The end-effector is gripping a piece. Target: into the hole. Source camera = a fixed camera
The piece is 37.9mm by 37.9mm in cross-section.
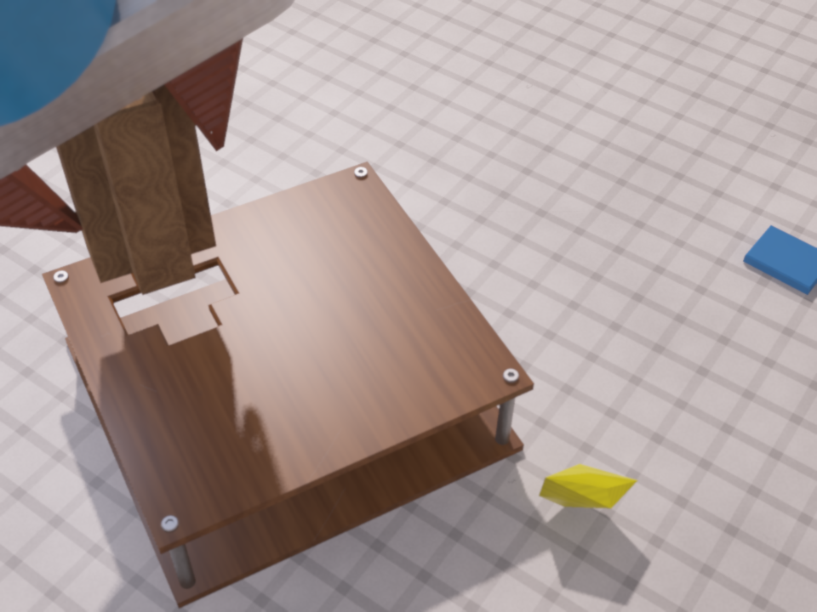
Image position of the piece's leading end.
x=152, y=248

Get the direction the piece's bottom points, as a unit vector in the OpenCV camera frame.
[-0.01, 0.65, 0.76]

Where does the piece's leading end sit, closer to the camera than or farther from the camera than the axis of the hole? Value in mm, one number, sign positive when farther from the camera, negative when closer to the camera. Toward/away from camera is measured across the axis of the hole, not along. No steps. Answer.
-2

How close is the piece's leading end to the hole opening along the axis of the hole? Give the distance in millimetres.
25 mm

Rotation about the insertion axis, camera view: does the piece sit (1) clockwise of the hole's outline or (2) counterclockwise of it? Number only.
1

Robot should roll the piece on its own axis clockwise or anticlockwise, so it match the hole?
anticlockwise

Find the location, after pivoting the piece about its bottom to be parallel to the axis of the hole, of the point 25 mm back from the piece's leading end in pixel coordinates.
x=138, y=191

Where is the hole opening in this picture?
x=173, y=294

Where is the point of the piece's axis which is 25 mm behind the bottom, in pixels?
x=138, y=191

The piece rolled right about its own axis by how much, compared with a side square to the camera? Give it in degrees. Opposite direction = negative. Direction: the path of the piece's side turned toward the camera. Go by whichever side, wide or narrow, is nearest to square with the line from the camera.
7
